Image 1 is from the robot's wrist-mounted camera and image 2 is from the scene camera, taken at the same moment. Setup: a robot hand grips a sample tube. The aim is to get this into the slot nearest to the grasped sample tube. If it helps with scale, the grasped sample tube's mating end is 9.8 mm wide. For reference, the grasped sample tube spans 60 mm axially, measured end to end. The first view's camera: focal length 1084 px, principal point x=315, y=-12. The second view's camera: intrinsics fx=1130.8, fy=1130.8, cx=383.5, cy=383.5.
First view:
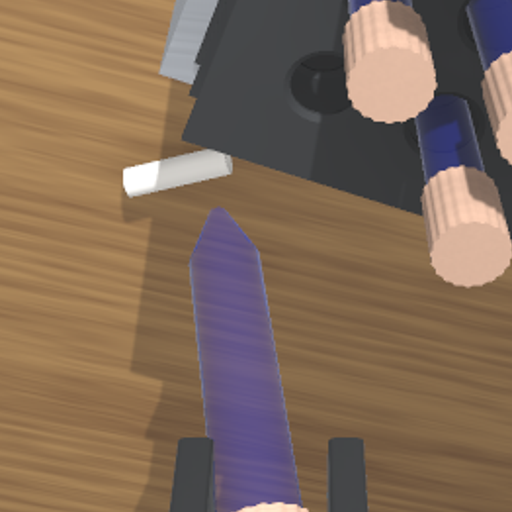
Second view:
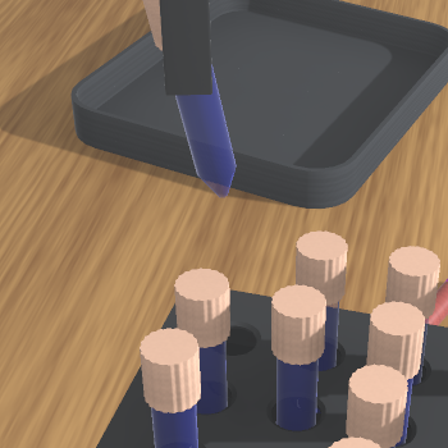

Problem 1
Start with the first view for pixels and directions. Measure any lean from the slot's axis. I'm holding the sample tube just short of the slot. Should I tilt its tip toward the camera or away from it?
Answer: Away from the camera.
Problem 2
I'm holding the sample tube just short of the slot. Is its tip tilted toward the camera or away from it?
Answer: Toward the camera.
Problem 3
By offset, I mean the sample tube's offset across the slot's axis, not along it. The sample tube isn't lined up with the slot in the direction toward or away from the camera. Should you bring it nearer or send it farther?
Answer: Nearer
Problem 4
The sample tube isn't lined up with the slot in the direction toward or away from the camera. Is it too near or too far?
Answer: Too far
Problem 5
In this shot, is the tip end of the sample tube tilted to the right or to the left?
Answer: It's tilted to the left.
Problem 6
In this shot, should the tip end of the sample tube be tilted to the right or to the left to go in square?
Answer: It should be tilted to the right.
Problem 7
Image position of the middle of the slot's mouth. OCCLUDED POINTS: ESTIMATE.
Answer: x=325, y=87
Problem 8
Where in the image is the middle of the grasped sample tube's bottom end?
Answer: x=217, y=213
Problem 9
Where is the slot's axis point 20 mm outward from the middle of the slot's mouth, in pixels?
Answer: x=328, y=155
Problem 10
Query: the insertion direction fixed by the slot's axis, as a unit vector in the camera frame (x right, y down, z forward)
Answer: [-0.01, -0.44, 0.90]
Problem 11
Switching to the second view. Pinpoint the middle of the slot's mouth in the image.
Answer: x=233, y=338
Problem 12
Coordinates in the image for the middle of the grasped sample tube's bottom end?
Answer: x=222, y=194
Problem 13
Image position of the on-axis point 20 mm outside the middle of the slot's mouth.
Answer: x=231, y=276
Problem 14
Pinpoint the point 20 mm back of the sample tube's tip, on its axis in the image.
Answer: x=206, y=132
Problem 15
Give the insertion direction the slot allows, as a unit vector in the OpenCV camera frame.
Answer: [-0.07, 0.74, 0.67]
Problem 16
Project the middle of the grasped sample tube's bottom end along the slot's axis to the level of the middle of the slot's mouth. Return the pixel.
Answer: x=226, y=300
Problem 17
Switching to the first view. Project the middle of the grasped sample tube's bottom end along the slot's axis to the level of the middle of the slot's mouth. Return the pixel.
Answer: x=231, y=90
